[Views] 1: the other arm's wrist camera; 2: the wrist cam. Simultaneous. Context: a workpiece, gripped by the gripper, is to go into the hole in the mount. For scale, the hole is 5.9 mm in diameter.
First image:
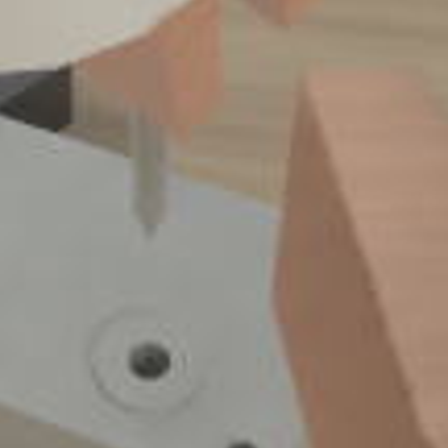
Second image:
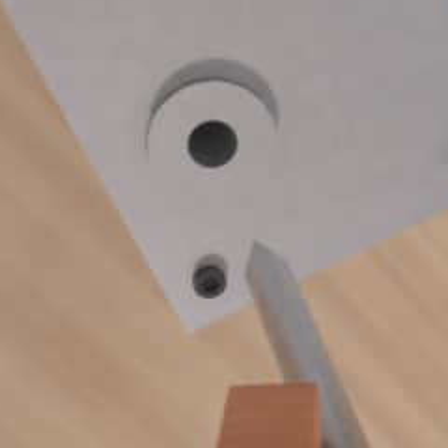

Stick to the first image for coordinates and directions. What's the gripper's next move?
It's lined up and straight, so guide it straight in.
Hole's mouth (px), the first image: (148,361)
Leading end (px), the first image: (150,239)
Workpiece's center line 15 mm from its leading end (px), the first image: (150,165)
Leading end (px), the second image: (255,244)
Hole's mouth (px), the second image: (212,144)
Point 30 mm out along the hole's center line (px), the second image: (256,255)
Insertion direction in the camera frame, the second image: [-0.23, -0.49, 0.84]
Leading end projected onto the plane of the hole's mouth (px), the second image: (214,142)
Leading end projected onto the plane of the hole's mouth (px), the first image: (149,359)
